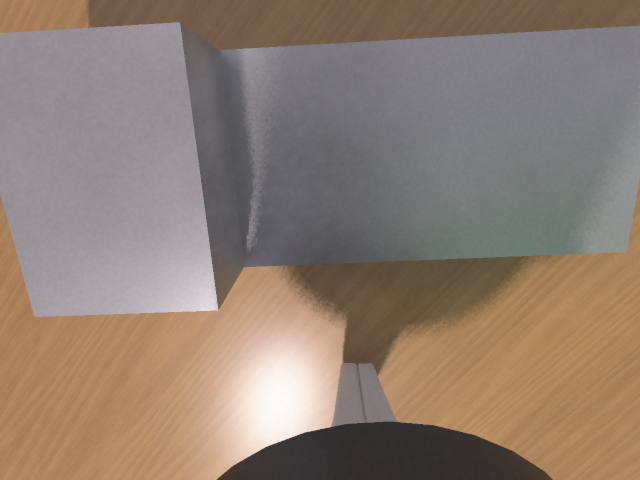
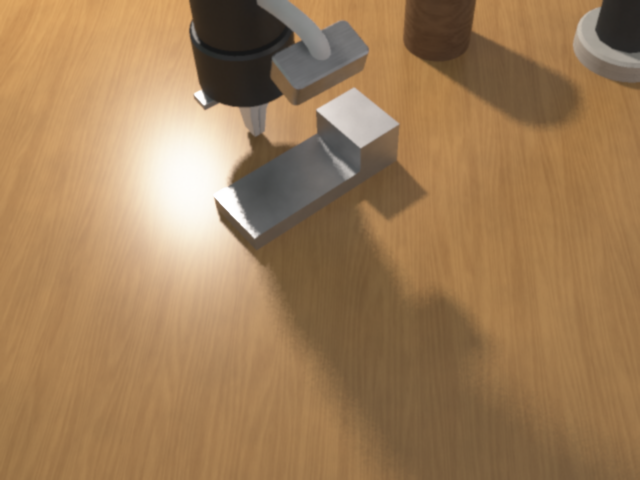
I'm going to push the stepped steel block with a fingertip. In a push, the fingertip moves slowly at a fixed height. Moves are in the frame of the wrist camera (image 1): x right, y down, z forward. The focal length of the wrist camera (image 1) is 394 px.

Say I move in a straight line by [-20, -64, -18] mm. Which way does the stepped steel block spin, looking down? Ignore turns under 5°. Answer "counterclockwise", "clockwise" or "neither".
neither

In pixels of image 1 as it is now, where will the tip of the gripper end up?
[295, 189]
